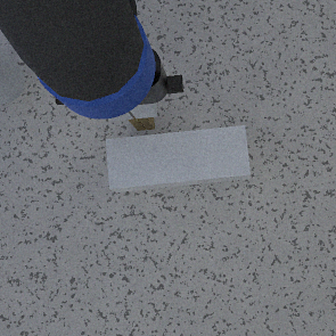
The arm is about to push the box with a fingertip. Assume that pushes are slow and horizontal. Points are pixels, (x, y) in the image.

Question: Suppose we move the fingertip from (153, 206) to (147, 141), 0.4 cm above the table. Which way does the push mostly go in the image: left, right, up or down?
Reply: up

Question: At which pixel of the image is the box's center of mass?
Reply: (179, 159)

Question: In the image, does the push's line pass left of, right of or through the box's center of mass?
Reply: Left of it

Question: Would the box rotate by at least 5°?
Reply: Yes.
